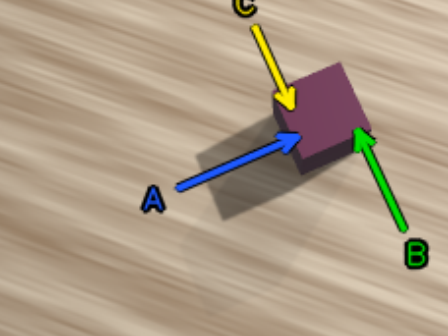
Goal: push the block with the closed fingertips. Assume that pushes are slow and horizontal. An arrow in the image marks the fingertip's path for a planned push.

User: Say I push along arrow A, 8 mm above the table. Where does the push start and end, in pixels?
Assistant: From (179, 187) to (296, 137)

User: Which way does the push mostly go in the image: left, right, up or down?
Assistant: right

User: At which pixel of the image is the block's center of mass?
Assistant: (319, 120)

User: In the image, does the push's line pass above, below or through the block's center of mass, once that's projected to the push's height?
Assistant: Through it

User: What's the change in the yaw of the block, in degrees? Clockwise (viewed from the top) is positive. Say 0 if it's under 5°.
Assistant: 0
